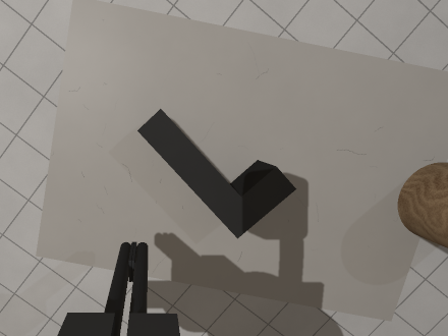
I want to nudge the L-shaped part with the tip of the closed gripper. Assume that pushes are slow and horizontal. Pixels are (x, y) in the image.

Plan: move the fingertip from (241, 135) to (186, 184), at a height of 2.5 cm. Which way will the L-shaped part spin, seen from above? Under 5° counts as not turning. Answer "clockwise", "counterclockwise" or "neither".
counterclockwise
